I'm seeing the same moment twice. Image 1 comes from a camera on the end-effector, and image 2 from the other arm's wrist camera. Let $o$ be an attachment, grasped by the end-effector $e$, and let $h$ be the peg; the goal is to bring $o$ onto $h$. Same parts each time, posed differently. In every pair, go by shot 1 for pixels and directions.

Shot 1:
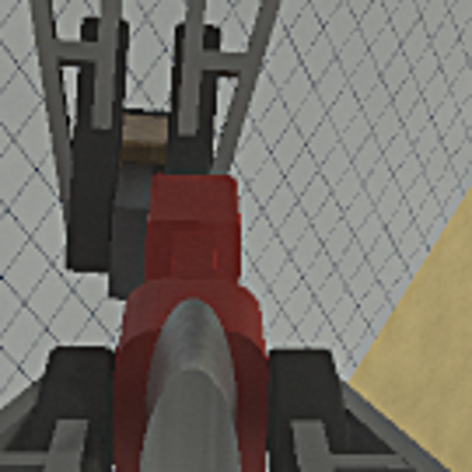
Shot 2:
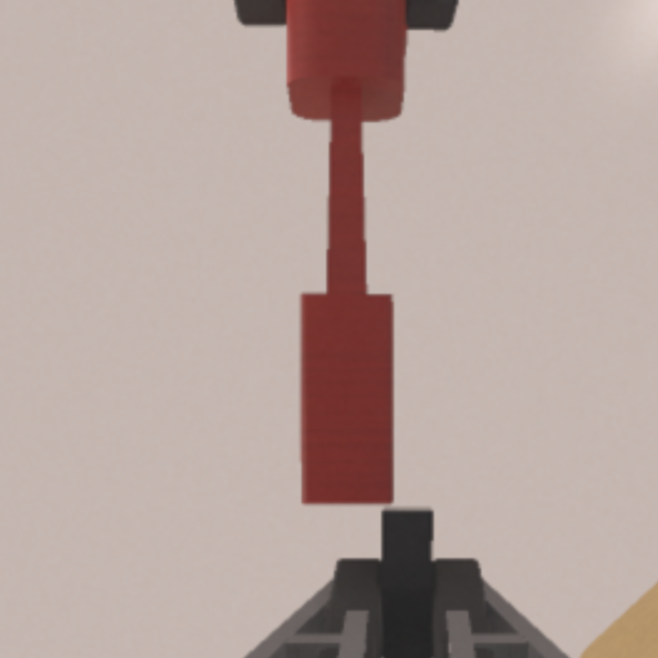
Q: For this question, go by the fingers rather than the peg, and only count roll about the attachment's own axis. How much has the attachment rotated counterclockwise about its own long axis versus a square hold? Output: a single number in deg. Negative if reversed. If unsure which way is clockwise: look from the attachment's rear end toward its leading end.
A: -1

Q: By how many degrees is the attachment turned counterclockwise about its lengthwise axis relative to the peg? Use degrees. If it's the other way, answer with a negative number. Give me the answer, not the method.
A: 3
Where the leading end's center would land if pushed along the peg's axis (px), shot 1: (193, 237)

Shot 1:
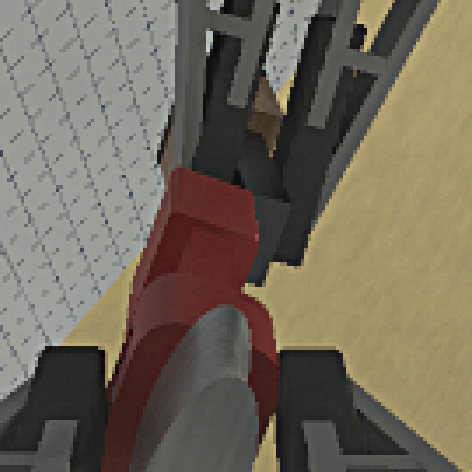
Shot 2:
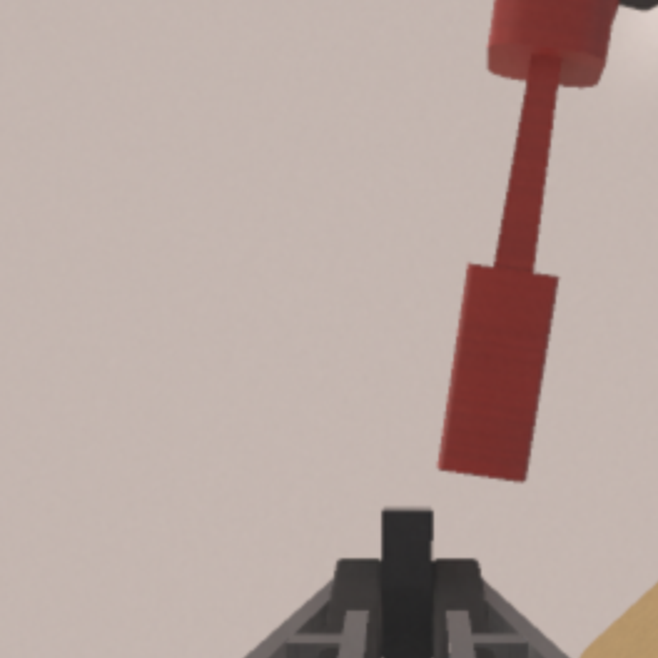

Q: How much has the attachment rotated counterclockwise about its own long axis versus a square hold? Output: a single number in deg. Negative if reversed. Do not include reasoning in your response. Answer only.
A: -20

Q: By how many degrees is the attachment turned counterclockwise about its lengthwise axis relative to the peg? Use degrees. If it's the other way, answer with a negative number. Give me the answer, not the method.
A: -3
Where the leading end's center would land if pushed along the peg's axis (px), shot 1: (187, 224)

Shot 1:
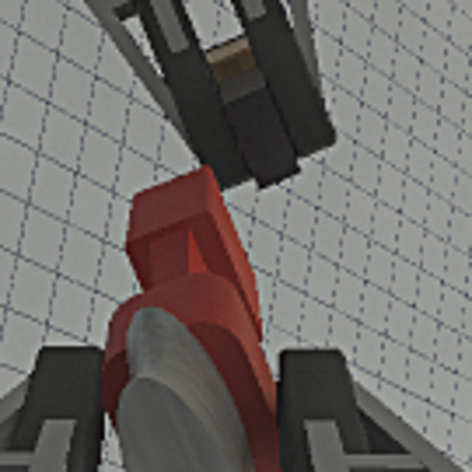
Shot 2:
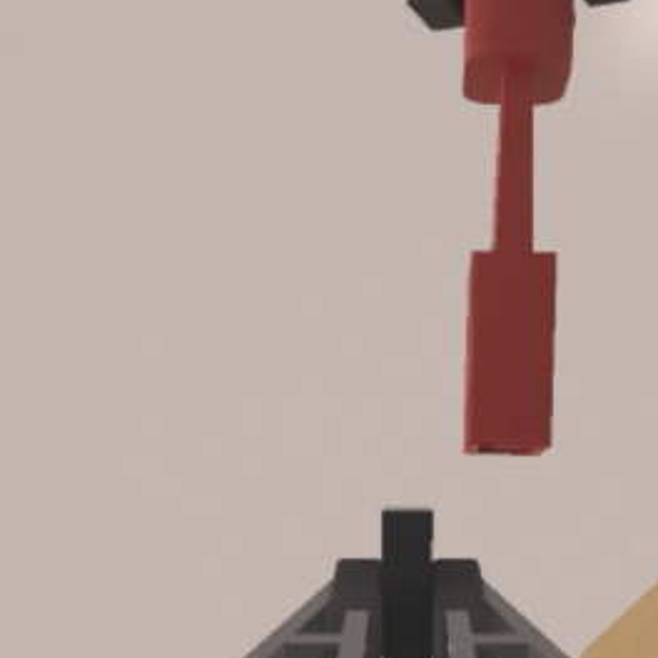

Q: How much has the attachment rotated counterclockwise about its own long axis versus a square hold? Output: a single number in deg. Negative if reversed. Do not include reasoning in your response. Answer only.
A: 22

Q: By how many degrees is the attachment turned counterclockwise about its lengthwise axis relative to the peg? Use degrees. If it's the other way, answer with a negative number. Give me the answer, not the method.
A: -1
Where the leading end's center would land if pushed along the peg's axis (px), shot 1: (194, 228)
